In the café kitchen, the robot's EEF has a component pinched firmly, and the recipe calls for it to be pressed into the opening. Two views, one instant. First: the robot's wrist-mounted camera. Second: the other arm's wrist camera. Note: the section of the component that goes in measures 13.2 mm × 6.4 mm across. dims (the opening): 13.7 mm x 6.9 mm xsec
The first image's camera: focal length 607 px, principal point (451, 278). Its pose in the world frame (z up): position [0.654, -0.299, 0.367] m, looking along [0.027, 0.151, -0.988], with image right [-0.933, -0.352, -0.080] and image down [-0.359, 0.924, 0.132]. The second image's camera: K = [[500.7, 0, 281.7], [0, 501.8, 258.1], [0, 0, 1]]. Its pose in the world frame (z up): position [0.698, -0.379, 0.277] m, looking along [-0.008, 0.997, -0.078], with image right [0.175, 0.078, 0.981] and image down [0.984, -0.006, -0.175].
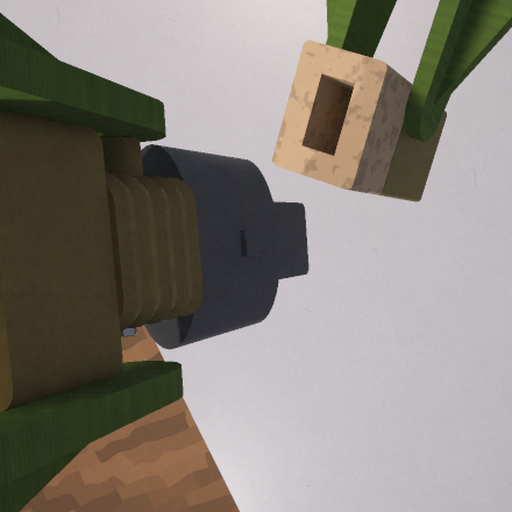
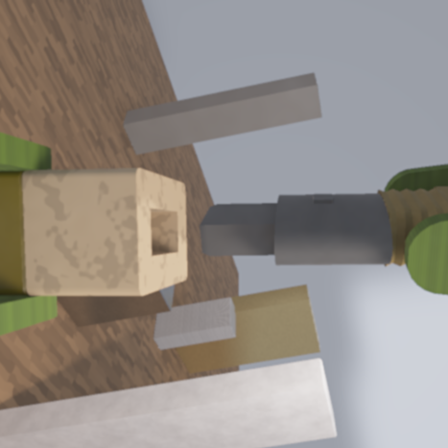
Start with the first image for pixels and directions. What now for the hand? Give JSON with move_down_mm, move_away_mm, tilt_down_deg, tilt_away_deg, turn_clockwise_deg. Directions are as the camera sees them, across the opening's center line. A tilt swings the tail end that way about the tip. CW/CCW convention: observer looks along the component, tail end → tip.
{"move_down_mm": -24.0, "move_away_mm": -2.3, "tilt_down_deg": -2, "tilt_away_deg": 0, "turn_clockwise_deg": 21}
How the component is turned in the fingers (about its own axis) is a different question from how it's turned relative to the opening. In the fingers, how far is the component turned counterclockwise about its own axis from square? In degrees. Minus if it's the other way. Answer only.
0
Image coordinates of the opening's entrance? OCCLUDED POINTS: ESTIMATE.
(327, 114)
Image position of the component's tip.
(293, 239)
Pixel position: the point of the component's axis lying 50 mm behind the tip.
(69, 254)
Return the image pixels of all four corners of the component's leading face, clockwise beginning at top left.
(277, 209), (304, 207), (309, 269), (282, 270)
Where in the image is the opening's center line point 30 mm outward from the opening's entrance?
(233, 73)
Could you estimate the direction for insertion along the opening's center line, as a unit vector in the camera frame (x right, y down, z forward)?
[0.24, -0.07, 0.97]
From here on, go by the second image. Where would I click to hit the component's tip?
(206, 228)
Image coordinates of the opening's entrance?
(165, 232)
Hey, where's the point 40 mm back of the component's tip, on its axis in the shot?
(403, 226)
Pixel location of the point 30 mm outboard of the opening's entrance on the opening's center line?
(357, 230)
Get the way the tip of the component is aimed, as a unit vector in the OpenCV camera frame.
[-1.00, 0.01, 0.05]
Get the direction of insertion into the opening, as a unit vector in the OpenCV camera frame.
[-1.00, 0.01, 0.08]
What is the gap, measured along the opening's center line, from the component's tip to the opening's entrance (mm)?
0.9 mm
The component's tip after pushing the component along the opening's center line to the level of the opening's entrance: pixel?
(201, 228)
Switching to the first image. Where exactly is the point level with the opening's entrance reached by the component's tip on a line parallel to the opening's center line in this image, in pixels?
(295, 239)
